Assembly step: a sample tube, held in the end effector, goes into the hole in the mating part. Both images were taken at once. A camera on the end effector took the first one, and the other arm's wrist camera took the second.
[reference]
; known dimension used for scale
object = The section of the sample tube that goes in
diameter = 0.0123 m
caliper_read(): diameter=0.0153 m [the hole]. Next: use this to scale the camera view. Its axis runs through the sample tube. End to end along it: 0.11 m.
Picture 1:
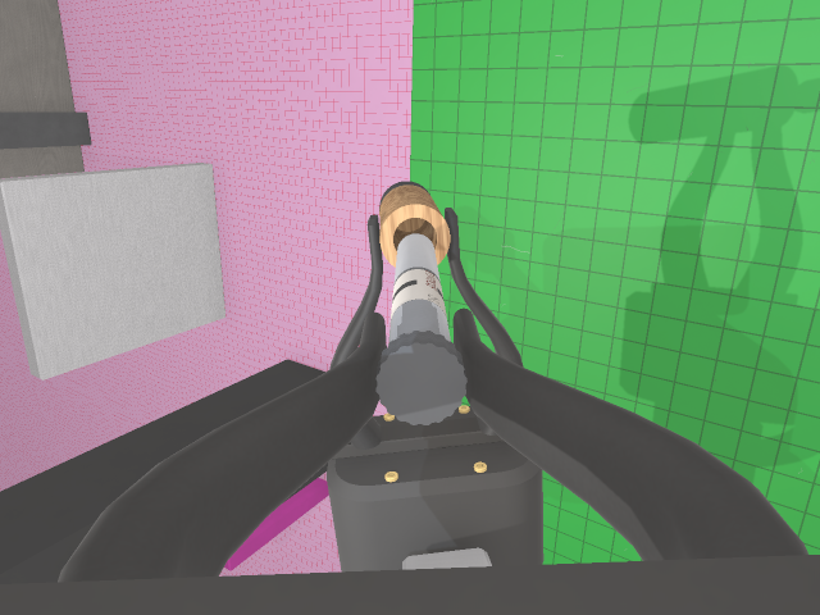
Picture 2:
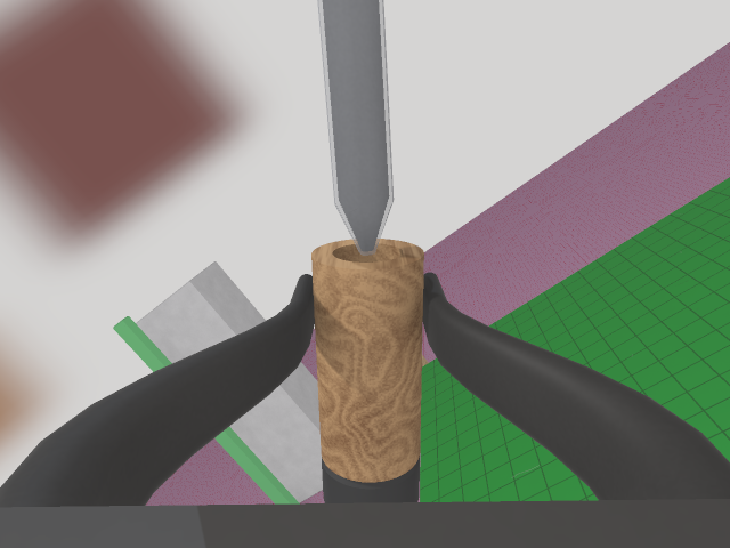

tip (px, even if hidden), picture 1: [415, 245]
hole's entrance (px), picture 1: [415, 239]
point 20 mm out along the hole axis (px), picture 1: [419, 253]
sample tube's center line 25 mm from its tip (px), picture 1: [416, 262]
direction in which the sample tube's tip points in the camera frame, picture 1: [0.00, -0.31, 0.95]
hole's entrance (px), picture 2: [367, 252]
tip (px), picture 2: [367, 253]
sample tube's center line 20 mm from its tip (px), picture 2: [361, 158]
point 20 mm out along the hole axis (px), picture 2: [366, 158]
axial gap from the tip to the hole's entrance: 0.2 mm
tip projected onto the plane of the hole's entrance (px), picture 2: [367, 254]
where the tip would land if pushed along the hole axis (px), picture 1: [415, 244]

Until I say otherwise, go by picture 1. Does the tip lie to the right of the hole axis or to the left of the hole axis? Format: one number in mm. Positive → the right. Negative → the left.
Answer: 0.1

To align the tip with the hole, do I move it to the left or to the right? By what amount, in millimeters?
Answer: 0.1 mm left

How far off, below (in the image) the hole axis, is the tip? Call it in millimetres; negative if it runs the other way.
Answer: 1.9

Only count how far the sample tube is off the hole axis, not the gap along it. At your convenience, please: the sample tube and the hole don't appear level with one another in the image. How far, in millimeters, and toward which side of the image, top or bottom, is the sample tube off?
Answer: Toward the bottom, 1.9 mm

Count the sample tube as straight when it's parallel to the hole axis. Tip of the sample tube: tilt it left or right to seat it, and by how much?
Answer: Left by 3°

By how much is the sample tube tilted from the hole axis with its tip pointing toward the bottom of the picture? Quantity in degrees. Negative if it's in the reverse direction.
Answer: 1

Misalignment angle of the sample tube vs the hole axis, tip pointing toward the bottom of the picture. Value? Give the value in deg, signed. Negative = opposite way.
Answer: 1

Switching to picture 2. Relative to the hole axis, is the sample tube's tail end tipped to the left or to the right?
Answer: left
